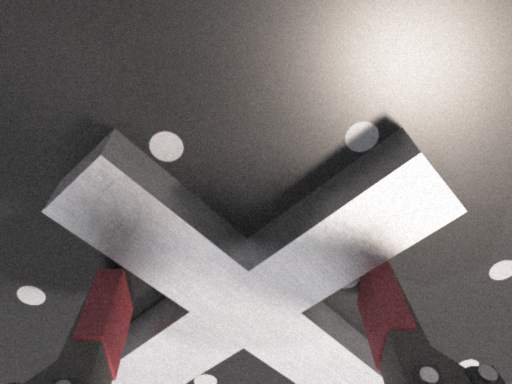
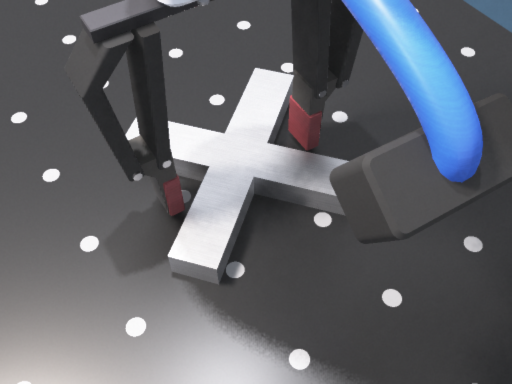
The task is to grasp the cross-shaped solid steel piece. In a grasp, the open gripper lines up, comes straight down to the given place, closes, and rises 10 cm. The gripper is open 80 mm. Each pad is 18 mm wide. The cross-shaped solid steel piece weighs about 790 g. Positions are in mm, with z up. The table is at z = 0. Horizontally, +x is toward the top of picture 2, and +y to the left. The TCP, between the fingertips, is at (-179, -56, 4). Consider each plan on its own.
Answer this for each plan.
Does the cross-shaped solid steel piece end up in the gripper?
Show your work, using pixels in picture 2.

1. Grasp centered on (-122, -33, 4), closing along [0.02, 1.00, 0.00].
Open fingertips: (142, 98) and (266, 99)
Their height above the table: 4 mm
Way in: a finger hits the cross-shaped solid steel piece at (268, 97).
Answer: No.

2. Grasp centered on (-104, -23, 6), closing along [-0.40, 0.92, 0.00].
Open fingertips: (132, 95) and (247, 61)
Their height above the table: 6 mm
Way in: clear.
Between the pads: nothing. They close 10 mm to the side of it.
Answer: No.
